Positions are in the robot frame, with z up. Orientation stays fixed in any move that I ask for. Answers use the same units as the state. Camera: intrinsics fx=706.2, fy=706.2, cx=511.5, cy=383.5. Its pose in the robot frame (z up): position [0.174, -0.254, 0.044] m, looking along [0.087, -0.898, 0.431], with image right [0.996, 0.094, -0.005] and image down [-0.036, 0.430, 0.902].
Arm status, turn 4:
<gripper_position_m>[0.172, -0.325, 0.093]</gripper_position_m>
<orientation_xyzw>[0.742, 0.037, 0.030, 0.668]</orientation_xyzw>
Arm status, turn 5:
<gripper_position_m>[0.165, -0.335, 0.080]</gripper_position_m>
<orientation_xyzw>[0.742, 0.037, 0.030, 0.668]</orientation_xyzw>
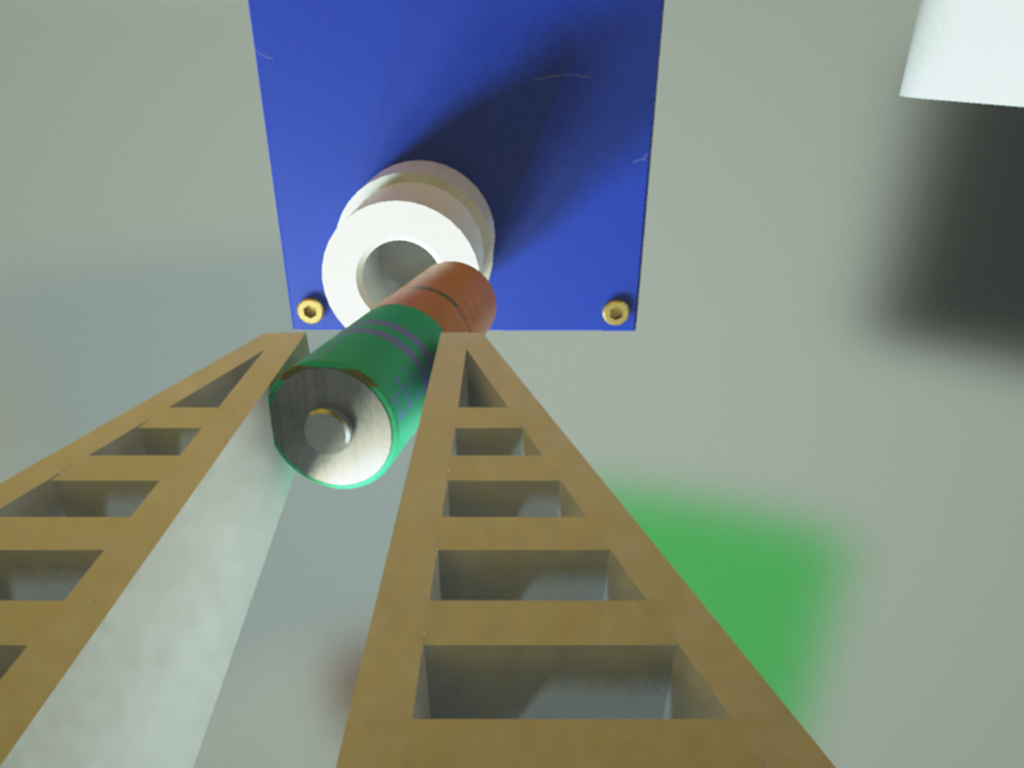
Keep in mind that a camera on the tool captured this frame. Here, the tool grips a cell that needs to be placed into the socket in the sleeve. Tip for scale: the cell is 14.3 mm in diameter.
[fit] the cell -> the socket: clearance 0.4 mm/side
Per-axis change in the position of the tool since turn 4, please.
[-0.007, -0.010, -0.013]

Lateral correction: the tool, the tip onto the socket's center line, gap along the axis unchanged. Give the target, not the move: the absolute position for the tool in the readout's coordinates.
[0.154, -0.336, 0.081]
